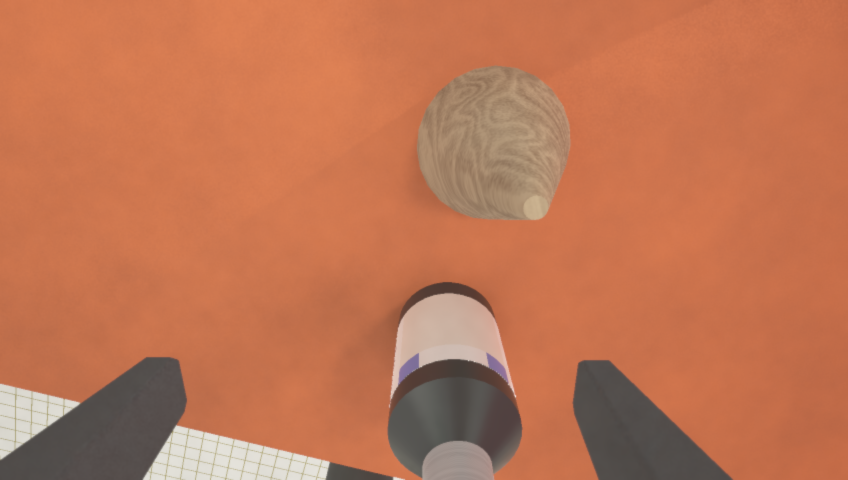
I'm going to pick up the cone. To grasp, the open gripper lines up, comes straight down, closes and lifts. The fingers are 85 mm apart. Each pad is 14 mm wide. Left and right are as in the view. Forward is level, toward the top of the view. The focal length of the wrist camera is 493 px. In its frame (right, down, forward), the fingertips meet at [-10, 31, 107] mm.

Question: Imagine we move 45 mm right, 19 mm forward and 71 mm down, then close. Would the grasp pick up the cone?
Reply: Yes.

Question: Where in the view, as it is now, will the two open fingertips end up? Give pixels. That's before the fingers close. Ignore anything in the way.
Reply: [404, 201] and [657, 203]

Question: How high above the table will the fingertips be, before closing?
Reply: 103 mm

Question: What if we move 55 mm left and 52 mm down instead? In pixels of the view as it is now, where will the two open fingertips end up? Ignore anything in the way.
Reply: [85, 277] and [354, 279]

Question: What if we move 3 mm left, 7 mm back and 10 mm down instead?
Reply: [194, 378] and [548, 381]

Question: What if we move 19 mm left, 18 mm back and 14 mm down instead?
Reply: [146, 405] and [479, 408]
